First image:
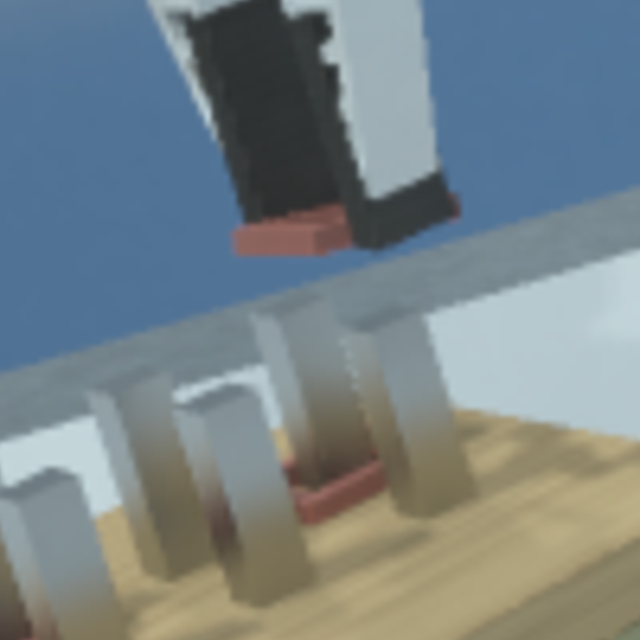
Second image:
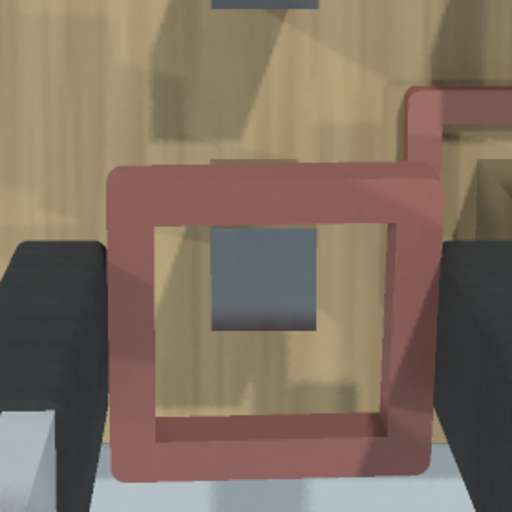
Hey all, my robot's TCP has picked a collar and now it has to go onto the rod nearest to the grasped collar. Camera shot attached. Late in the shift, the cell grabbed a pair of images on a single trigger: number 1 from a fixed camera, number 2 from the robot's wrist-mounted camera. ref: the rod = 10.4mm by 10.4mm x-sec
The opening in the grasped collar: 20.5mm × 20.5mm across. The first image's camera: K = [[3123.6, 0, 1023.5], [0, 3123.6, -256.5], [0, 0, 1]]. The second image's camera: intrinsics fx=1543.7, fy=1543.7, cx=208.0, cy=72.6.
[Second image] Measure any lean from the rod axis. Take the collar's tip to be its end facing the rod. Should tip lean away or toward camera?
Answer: away
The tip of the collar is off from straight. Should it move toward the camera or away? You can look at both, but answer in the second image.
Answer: away
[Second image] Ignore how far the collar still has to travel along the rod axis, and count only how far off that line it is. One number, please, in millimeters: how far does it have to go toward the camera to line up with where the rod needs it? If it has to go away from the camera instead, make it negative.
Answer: -1 mm
